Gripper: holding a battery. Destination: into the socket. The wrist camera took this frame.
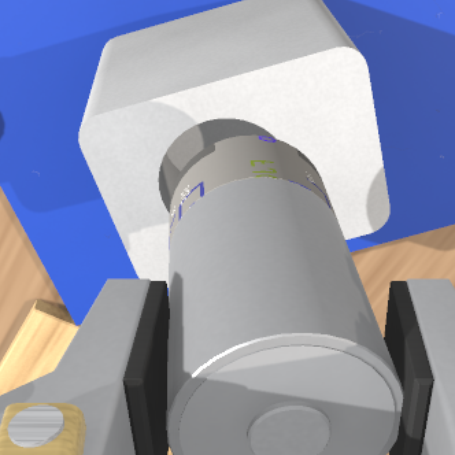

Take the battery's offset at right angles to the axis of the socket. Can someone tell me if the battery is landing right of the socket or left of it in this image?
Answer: It's landing right of it.

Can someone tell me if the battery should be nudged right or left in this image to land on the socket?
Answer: It should be nudged left.

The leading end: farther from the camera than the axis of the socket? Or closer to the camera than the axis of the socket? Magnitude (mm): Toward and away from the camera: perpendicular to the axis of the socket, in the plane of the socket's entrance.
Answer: 7.4 mm closer
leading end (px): [248, 208]
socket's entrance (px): [226, 182]
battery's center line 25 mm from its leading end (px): [264, 295]
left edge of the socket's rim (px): [159, 192]
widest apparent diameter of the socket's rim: 134 px
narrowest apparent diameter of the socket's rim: 121 px
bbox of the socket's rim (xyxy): [158, 118, 292, 240]
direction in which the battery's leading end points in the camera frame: [-0.12, -0.58, 0.80]
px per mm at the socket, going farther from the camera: 4.5
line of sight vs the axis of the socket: 26 degrees
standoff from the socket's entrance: 25.6 mm
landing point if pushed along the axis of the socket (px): [237, 146]
